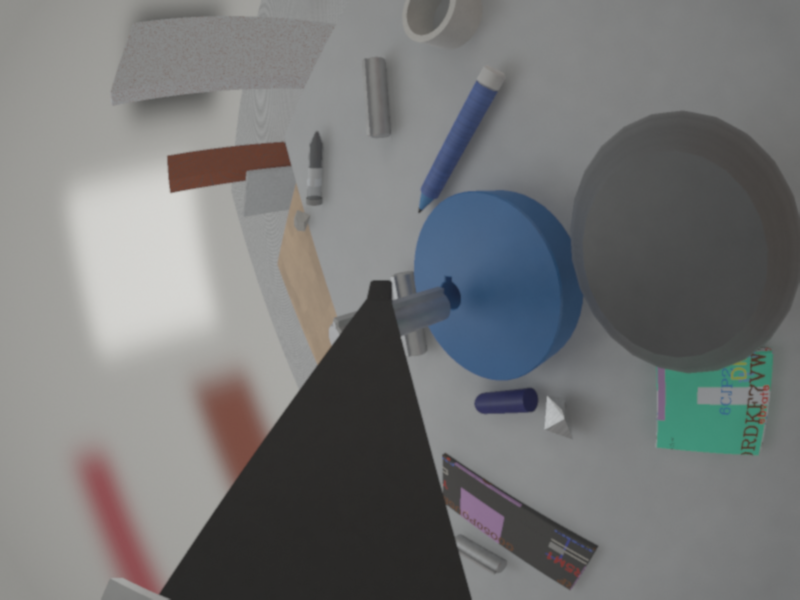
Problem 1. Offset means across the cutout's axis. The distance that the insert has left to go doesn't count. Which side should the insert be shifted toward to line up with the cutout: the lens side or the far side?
the far side
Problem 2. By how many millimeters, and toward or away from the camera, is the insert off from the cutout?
4 mm toward the camera.
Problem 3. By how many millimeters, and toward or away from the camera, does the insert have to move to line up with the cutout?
4 mm away from the camera.
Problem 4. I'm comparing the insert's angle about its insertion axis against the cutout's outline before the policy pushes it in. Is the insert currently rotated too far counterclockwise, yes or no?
No.
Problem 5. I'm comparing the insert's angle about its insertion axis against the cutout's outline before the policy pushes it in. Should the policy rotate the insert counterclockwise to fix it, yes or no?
Yes.
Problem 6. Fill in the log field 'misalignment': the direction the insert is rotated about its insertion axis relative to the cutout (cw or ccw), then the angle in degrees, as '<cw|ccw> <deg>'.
cw 13
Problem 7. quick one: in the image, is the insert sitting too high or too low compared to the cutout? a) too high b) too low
b
